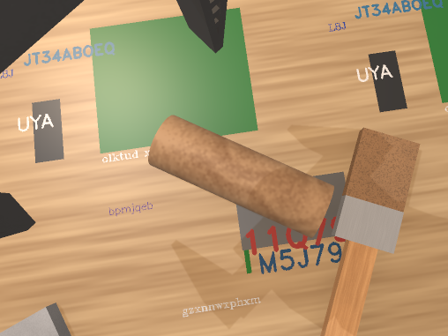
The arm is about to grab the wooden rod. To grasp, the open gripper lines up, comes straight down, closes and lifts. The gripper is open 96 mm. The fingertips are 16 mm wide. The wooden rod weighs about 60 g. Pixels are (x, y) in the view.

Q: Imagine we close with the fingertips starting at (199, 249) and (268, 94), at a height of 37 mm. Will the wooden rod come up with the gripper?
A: No
